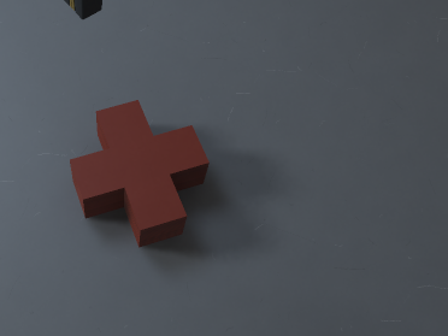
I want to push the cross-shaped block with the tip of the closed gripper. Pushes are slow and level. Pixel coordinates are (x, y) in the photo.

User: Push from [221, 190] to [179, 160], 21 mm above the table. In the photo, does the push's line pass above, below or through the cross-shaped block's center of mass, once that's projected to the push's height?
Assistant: Above it

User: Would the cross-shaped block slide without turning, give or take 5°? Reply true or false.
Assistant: false
